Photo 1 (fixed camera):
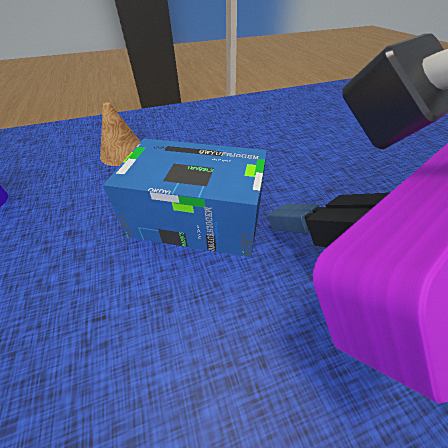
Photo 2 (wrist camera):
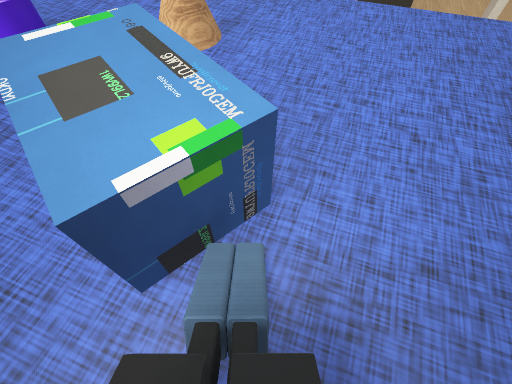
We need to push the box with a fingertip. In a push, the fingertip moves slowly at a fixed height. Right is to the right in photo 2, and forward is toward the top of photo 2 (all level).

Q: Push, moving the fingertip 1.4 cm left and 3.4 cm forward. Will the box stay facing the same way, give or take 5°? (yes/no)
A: no
